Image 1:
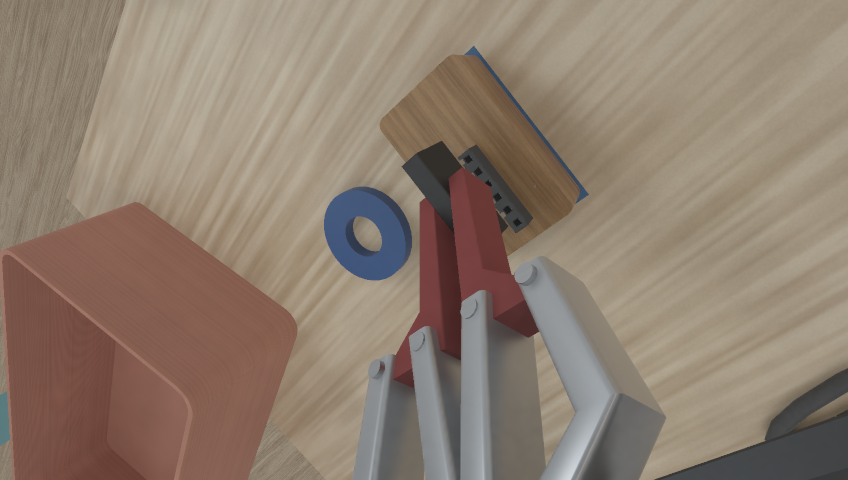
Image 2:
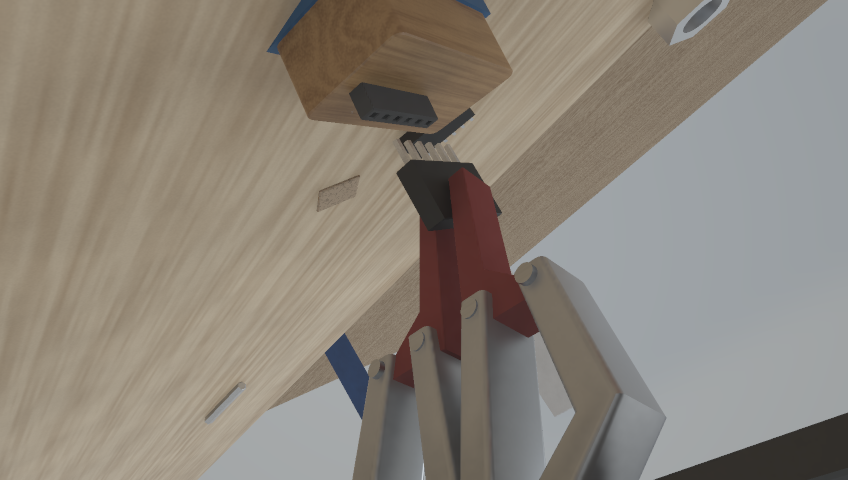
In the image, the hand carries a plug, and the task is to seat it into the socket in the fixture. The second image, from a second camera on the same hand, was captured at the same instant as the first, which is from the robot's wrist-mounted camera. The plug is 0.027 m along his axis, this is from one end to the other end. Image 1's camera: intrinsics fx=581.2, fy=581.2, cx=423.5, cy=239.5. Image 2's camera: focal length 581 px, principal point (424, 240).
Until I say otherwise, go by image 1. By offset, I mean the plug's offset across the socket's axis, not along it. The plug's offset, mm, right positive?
-3.1 mm
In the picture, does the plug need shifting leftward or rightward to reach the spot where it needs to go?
It needs shifting rightward.
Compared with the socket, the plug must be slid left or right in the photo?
Right
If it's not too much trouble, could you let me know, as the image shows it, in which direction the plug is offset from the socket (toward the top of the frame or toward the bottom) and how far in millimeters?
Toward the top of the frame, 4.1 mm
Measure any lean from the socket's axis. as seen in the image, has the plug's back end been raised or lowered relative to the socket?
it's been lowered.
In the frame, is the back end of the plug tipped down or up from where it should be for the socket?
down
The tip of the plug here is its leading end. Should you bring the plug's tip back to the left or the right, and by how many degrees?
The left, 3°
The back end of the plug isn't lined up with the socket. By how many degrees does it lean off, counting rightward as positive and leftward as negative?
-3°
